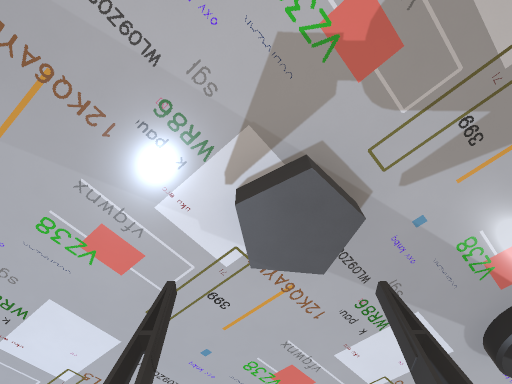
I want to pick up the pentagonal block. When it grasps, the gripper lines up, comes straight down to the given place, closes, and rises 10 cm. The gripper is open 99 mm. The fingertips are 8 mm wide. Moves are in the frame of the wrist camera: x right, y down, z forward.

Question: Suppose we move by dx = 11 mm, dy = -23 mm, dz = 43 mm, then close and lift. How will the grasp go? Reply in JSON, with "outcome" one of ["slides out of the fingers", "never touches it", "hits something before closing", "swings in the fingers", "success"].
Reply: {"outcome": "success"}

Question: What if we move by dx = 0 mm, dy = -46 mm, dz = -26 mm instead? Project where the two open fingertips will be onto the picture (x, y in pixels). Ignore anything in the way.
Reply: (160, 193) and (400, 195)

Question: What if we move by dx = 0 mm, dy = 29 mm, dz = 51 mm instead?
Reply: (195, 309) and (347, 308)

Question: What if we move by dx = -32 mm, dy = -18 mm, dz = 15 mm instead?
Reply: (123, 245) and (306, 246)
